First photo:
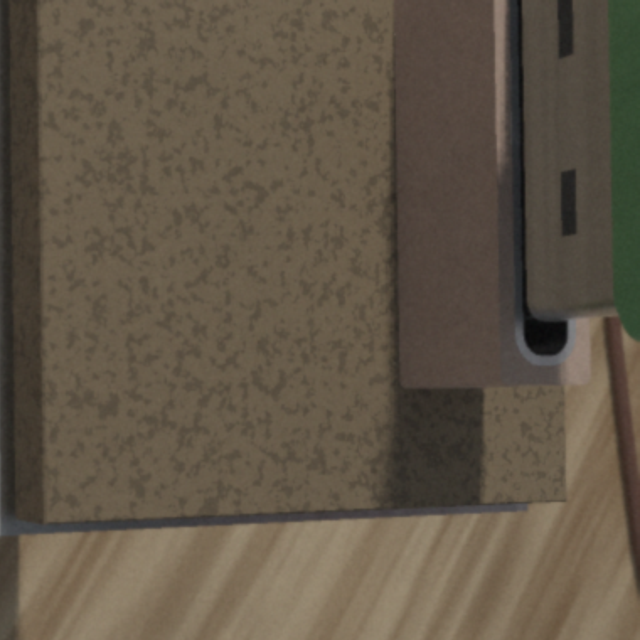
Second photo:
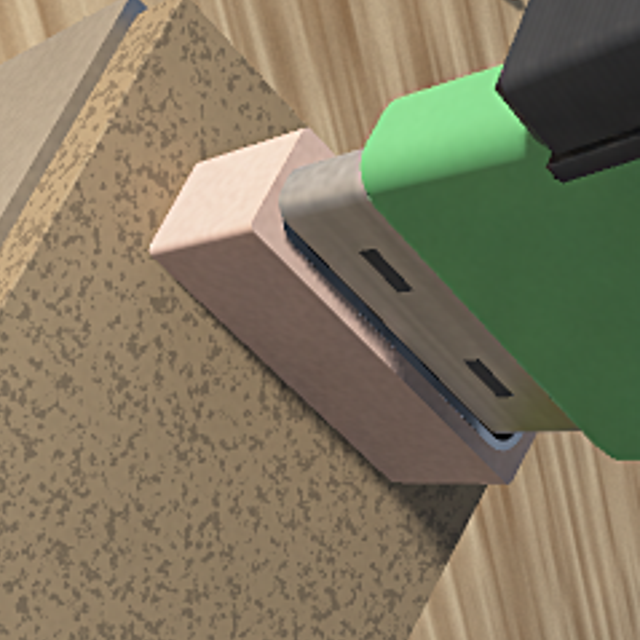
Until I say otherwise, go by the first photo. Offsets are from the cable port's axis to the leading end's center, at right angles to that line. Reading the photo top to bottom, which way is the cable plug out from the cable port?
Toward the top
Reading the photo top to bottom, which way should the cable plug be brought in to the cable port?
Toward the bottom
